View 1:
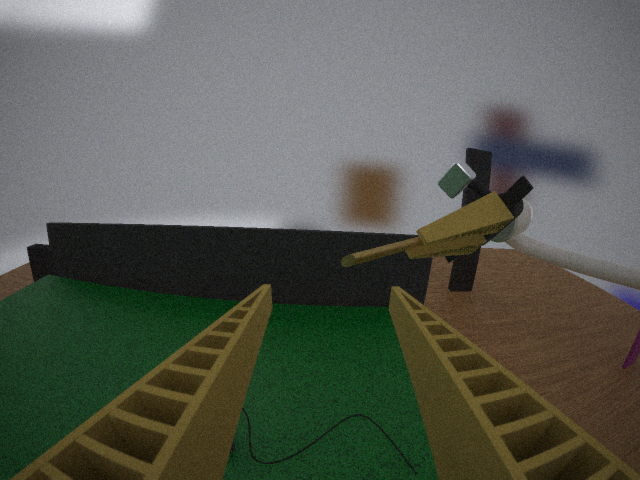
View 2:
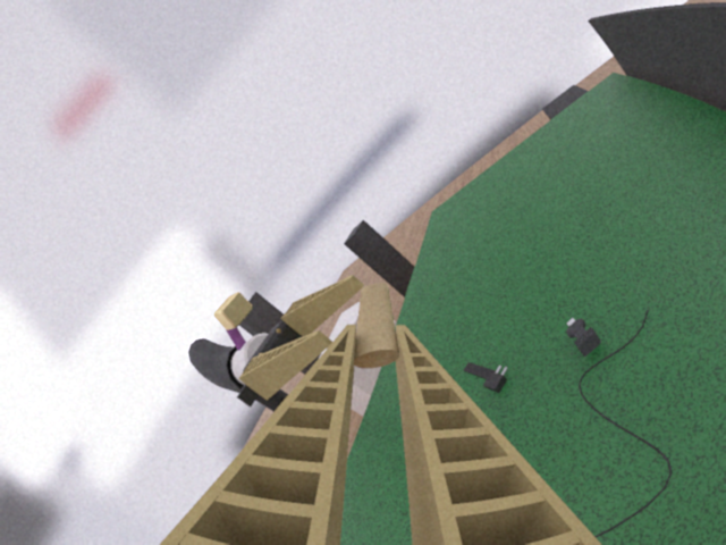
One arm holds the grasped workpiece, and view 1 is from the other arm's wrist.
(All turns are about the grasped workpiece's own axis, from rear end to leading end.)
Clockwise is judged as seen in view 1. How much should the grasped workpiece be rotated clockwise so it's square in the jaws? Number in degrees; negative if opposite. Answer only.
-15
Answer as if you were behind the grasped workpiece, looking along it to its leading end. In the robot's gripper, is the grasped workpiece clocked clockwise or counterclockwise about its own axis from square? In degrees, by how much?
counterclockwise, 15°
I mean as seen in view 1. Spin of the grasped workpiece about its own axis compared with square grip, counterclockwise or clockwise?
clockwise
